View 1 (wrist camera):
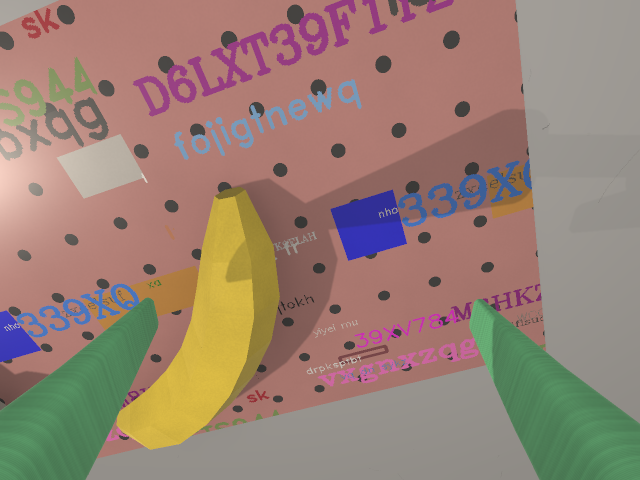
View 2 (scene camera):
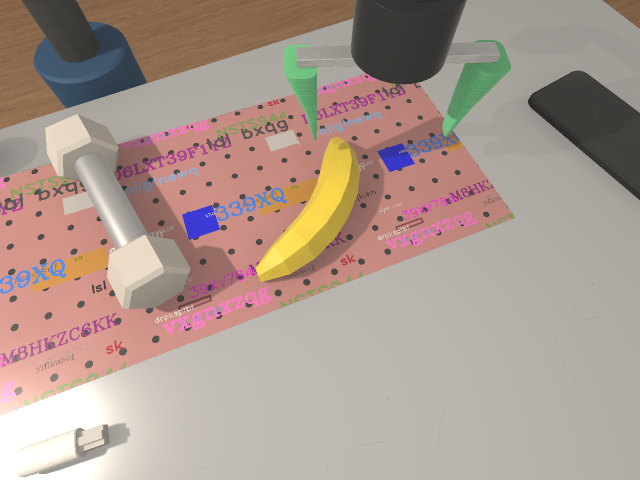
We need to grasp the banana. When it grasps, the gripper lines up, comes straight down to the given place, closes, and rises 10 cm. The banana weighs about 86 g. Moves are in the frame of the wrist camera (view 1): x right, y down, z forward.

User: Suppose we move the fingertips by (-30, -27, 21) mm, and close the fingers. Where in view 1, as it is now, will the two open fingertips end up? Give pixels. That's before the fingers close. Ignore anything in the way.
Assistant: (100, 228) and (371, 230)

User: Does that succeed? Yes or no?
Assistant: No
